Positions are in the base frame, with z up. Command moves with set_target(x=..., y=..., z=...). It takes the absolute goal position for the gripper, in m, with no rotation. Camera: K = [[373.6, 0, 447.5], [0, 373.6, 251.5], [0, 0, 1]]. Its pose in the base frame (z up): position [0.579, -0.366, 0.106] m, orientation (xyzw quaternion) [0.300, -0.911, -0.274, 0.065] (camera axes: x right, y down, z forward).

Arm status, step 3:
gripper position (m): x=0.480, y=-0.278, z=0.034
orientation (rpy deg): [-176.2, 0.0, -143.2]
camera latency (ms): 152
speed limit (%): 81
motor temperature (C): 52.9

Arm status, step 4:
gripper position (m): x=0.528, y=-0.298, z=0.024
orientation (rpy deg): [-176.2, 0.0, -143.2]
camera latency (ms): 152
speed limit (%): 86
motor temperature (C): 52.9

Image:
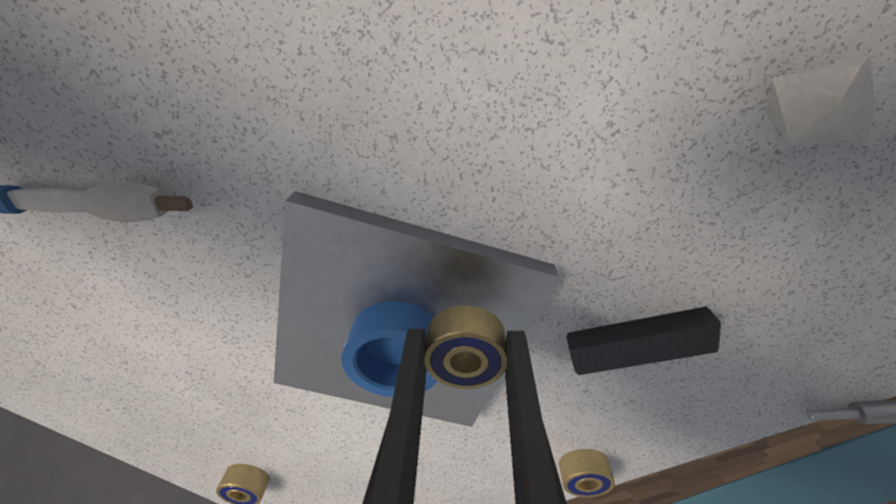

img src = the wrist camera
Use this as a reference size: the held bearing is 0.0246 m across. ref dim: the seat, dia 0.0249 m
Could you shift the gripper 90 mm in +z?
set_target(x=0.528, y=-0.298, z=0.114)
